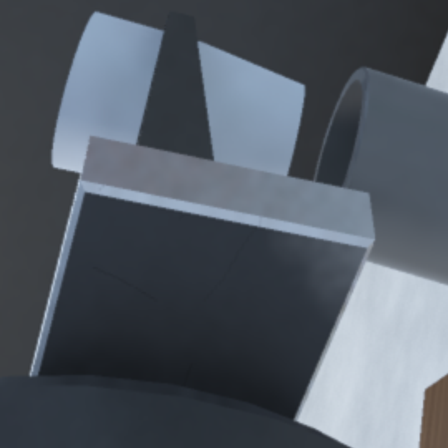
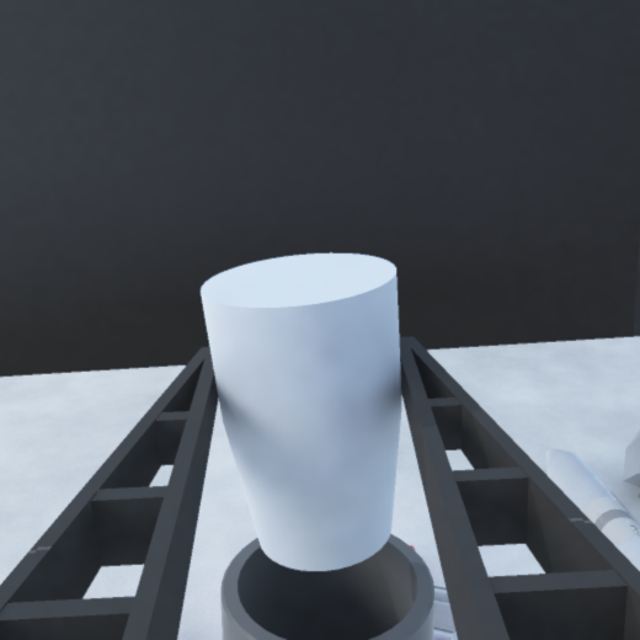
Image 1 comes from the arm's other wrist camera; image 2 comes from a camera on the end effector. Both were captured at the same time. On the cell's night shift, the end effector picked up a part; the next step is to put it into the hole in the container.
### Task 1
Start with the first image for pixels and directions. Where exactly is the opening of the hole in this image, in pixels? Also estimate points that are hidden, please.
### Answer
[336, 153]

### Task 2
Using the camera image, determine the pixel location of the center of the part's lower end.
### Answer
[291, 140]

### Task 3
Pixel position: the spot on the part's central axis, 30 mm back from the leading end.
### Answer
[114, 97]

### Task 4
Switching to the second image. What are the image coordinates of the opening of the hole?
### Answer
[327, 579]

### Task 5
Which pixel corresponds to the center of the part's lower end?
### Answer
[325, 528]

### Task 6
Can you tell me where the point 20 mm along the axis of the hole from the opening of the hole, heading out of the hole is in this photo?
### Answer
[326, 448]

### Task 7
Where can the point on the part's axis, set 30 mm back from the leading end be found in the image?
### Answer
[303, 323]

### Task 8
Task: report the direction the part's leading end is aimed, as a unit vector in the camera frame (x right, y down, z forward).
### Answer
[0.10, 0.98, 0.16]

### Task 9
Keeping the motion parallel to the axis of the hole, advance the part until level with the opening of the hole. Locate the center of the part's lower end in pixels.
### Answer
[325, 578]

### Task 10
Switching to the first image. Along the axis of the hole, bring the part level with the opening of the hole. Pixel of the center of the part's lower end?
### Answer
[335, 154]

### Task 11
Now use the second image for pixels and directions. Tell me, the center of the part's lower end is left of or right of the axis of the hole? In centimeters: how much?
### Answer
Left, 0.03 cm

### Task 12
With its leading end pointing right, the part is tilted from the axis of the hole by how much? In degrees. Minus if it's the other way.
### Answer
5
